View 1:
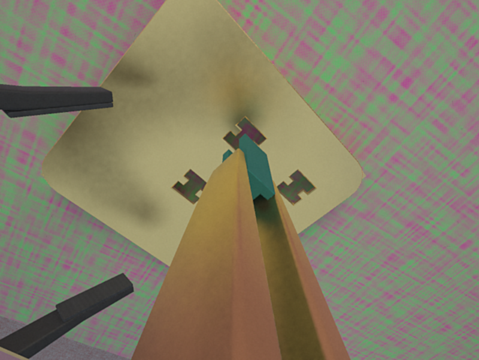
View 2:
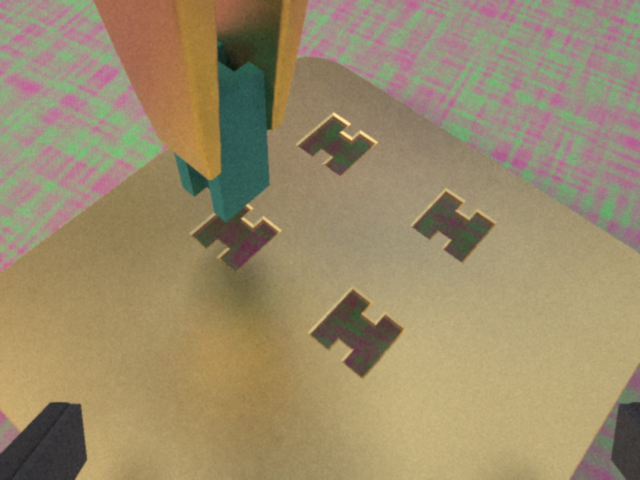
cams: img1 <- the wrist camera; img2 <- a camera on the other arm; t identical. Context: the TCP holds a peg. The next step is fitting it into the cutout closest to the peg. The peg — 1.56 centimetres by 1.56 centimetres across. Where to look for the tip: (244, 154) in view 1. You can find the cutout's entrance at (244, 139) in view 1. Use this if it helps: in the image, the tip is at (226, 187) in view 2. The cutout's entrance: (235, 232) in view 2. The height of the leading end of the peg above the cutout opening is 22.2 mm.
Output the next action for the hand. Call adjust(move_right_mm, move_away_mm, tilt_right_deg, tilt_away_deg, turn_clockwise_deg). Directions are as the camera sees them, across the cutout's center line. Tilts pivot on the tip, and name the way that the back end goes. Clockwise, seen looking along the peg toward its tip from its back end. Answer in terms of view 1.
adjust(0.3, 0.6, 0, 0, 0)
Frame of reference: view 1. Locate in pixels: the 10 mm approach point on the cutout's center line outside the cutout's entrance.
(245, 145)
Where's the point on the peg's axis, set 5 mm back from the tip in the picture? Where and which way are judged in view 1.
(245, 158)
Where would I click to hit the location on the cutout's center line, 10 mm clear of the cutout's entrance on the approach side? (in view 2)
(232, 212)
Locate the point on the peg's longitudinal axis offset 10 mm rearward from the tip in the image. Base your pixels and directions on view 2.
(222, 162)
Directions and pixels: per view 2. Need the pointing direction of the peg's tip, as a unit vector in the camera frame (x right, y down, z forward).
[-0.04, 0.53, 0.85]
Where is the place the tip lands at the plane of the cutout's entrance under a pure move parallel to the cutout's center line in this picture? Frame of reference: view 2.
(233, 233)
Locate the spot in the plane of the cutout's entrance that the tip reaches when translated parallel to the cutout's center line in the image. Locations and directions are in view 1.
(244, 138)
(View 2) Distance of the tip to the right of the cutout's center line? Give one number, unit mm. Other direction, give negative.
-0.6
